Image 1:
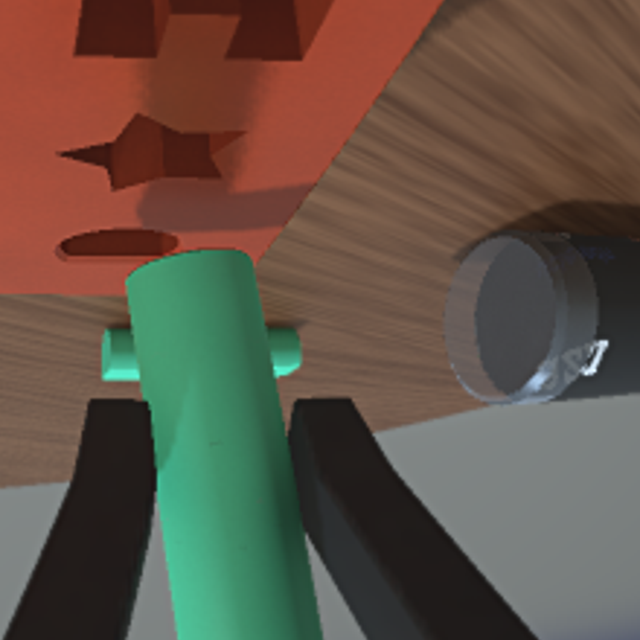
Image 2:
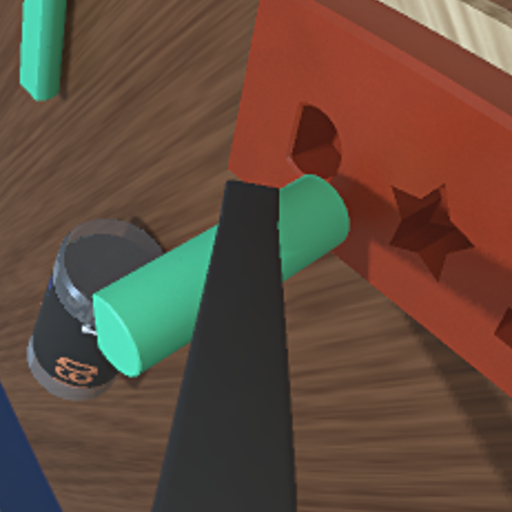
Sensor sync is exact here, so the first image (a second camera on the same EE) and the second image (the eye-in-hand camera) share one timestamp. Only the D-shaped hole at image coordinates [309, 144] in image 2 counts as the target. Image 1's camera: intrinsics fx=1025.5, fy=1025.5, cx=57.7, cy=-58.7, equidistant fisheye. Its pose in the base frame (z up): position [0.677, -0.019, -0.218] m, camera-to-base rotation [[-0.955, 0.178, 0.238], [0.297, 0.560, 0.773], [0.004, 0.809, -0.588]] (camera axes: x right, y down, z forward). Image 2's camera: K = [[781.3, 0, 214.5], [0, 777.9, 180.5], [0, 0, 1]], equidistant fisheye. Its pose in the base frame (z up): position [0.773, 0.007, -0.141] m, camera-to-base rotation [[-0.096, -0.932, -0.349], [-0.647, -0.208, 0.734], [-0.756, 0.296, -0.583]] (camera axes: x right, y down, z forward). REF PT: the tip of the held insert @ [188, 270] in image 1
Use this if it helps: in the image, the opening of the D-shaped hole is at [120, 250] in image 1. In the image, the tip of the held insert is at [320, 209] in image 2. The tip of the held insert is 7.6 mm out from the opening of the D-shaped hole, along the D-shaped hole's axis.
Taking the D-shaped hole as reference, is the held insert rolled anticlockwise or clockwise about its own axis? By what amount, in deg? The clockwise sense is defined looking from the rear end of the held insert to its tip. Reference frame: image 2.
3 degrees anticlockwise

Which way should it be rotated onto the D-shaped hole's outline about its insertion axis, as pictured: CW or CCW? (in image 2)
CW

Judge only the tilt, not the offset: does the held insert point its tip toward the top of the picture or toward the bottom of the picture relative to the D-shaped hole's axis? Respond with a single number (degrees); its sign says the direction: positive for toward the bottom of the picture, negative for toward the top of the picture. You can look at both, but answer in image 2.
-5

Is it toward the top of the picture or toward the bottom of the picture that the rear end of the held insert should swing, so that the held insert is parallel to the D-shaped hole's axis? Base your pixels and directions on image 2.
up

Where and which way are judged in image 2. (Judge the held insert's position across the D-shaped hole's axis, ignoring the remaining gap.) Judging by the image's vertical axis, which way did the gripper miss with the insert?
Down

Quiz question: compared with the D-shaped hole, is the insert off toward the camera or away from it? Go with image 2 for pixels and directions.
Toward it

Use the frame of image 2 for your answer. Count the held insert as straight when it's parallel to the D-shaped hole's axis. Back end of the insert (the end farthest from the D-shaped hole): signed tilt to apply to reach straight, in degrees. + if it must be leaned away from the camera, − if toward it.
-4°

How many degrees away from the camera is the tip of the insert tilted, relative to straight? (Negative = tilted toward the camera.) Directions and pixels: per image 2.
-4°
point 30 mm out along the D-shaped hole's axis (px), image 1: [125, 438]
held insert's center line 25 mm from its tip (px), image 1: [217, 438]
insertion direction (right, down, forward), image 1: [0.00, -0.81, 0.59]
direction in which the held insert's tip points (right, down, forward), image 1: [-0.11, -0.79, 0.60]
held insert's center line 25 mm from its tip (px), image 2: [241, 257]
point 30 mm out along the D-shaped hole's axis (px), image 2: [216, 180]
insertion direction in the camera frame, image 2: [0.76, -0.30, 0.58]
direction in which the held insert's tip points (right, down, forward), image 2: [0.75, -0.39, 0.53]
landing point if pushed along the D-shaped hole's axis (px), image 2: [341, 199]
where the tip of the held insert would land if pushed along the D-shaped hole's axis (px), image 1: [185, 221]

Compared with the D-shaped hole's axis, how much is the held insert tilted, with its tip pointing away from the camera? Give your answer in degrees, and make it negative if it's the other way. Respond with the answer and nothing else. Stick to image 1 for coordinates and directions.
1
